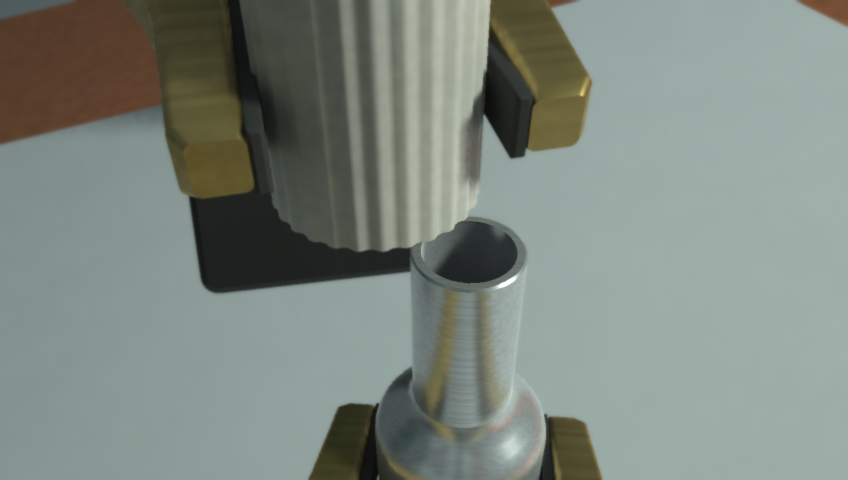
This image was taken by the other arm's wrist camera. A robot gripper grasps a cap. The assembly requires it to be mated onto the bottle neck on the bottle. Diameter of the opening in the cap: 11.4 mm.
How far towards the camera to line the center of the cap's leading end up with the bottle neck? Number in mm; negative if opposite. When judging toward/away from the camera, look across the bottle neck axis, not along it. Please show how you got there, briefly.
Leading end at (376, 185), bottle neck at (469, 250)
Gap along the axis ≈ 8.2 mm
Pushed straight on, it lands at (380, 262)
Its miss has a component of 12.2 px closer to the camera
Scale that way ≈ 7.37 px/mm
Offset = 12.2 / 7.37 = 1.7 mm
Answer: -1.7
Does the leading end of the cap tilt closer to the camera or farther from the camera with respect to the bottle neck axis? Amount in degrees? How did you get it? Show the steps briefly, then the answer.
If it were straight, the cap would be seen about 55° from end-on
It's seen about 55° from end-on
Its back end leans 55 - 55 = 0°
Answer: 0°
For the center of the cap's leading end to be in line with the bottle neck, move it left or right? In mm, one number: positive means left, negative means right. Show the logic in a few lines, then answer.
Leading end at (376, 185), bottle neck at (469, 250)
Gap along the axis ≈ 8.2 mm
Pushed straight on, it lands at (380, 262)
Its miss has a component of 88.8 px left
Scale that way ≈ 11.32 px/mm
Offset = 88.8 / 11.32 = 7.8 mm
Answer: -7.8
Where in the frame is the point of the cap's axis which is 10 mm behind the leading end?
(370, 70)
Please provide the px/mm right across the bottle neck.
11.2
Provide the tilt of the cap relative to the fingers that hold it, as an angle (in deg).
87°
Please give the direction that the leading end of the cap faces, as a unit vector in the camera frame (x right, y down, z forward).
[0.00, 0.77, 0.63]
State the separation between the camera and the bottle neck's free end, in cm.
6.5 cm
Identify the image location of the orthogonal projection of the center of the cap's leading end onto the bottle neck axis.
(472, 173)
